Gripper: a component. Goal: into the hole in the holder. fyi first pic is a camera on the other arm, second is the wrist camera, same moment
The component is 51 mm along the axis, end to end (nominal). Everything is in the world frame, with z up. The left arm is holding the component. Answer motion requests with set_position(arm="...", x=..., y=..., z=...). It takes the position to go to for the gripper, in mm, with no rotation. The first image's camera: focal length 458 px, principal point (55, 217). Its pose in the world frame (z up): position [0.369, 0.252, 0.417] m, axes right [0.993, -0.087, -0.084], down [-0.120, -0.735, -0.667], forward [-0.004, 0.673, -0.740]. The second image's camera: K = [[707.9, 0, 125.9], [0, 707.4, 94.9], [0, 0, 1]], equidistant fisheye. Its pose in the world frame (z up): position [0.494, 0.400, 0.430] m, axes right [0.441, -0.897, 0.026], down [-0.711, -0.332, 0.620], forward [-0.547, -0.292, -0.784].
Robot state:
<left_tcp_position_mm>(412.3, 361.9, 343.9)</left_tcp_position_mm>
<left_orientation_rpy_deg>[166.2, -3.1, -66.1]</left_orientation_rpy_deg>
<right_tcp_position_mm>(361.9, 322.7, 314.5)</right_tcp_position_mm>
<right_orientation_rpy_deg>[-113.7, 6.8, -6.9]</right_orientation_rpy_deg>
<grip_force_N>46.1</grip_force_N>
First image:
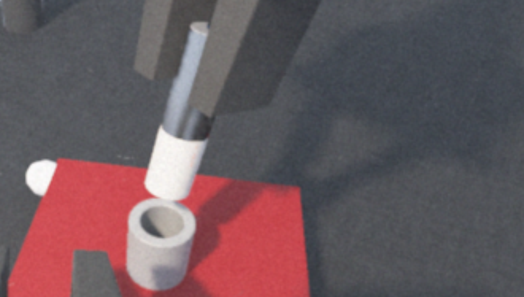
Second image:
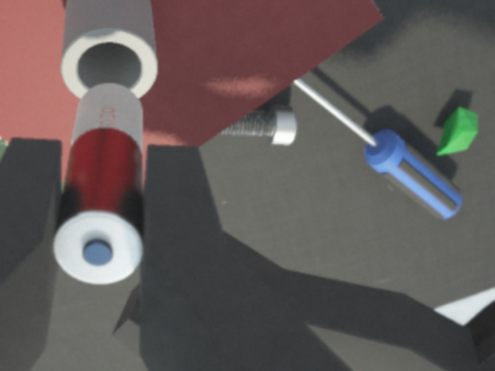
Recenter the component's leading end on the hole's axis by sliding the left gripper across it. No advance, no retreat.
set_position(arm="left", x=412.1, y=361.8, z=343.9)

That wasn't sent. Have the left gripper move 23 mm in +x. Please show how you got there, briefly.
Now at (412.3, 361.9, 343.9)
Move by (23.0, 0.0, 0.0)
x: 412.3 + 23.0 = 435.3
y: 361.9 + 0.0 = 361.9
z: 343.9 + 0.0 = 343.9
=> set_position(arm="left", x=435.3, y=361.9, z=343.9)
